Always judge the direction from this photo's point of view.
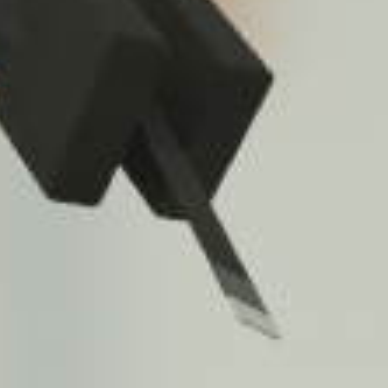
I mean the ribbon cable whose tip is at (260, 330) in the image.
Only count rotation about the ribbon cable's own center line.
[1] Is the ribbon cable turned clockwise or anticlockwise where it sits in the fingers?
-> Clockwise
